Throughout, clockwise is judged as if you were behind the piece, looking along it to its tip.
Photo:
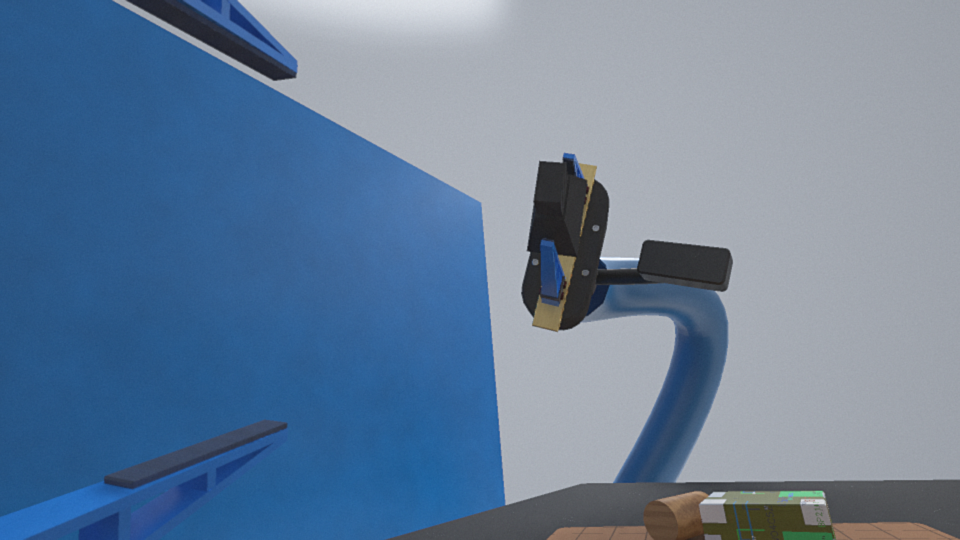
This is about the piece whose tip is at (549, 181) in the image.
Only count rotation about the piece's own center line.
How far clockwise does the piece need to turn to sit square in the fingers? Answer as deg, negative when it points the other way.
-5.3
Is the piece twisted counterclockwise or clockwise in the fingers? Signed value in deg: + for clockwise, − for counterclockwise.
5.3
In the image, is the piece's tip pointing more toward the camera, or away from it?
toward
